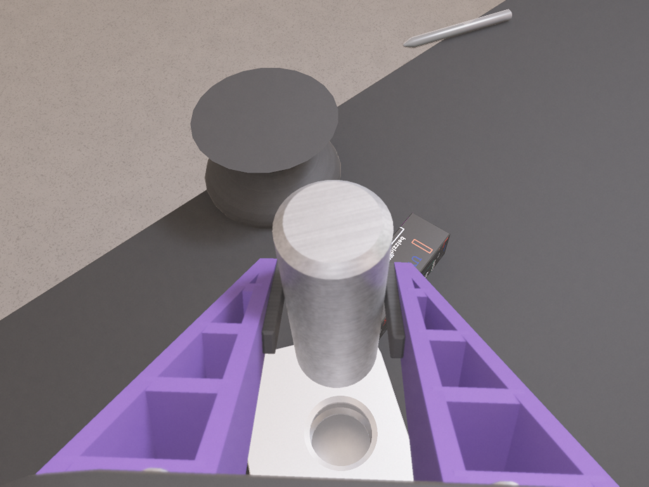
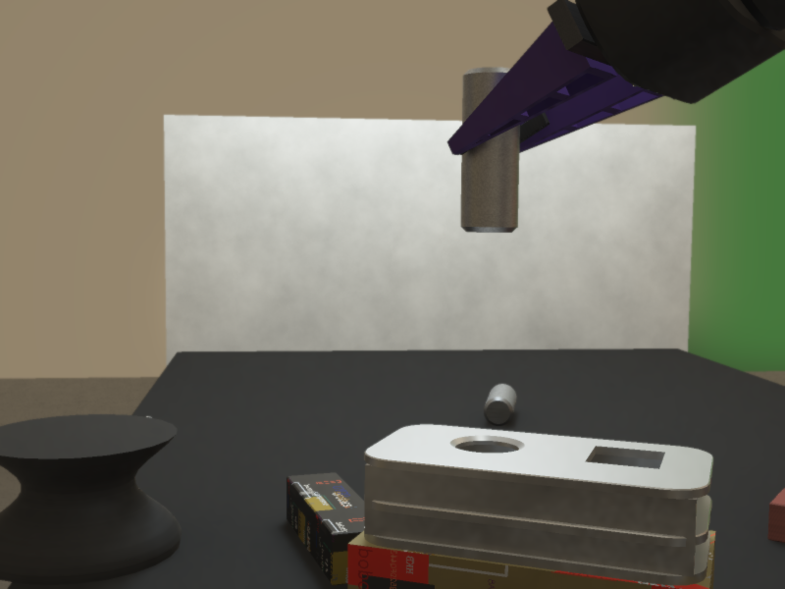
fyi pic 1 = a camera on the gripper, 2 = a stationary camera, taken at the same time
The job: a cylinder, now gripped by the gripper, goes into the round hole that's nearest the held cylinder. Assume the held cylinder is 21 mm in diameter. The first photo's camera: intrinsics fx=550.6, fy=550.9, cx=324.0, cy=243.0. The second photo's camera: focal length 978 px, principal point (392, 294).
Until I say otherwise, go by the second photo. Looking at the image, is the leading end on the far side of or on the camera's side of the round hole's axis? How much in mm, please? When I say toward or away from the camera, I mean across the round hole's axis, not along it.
0.8 mm to the camera's side

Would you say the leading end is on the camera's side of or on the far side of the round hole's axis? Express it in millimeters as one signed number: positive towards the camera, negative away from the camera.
+0.8

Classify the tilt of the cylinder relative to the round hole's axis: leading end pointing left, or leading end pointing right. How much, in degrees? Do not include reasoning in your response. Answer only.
0 degrees

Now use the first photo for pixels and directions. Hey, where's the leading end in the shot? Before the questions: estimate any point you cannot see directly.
(336, 350)

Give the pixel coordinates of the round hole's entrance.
(340, 431)

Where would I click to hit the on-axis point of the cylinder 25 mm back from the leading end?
(335, 307)

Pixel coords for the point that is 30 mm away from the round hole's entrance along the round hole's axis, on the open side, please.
(340, 408)

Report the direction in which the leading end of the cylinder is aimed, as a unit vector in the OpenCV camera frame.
[0.03, 0.55, 0.84]

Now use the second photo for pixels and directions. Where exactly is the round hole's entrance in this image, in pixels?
(487, 443)

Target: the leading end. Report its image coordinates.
(489, 232)

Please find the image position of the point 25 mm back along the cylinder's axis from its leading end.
(490, 163)

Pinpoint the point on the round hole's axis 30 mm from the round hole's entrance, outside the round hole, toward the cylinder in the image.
(488, 364)

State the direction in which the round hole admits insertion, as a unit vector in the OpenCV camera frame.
[-0.01, 1.00, 0.09]

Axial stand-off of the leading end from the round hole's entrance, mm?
79.1 mm

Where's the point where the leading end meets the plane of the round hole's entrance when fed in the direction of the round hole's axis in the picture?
(485, 444)

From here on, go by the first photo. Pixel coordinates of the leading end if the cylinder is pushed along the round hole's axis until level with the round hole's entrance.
(338, 431)
